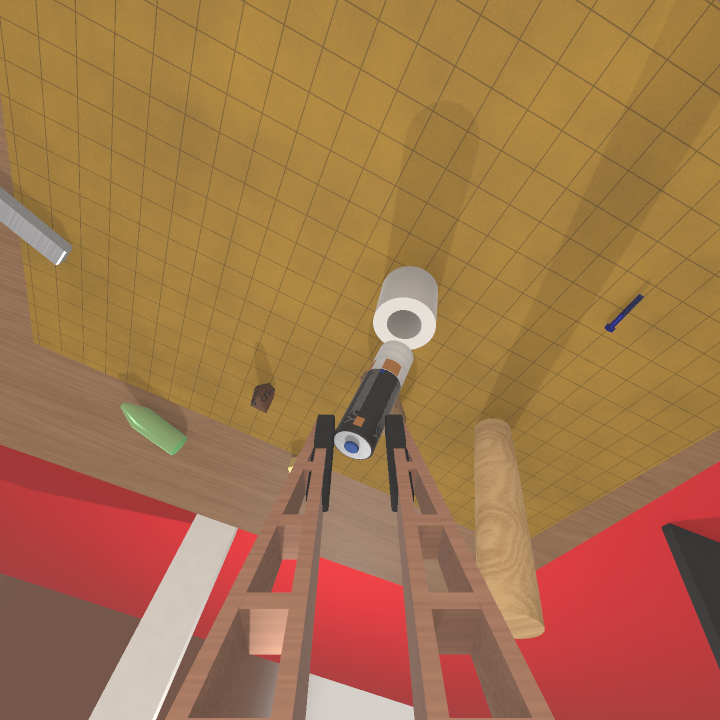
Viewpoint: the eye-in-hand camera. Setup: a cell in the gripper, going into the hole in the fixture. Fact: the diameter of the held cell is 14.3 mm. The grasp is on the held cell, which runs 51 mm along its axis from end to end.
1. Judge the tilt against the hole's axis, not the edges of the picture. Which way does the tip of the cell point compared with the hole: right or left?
Right

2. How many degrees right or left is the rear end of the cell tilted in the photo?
10° left.

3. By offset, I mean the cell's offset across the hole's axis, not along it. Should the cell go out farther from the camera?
Yes

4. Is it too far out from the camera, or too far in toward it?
Too far in toward the camera, 10.2 mm.
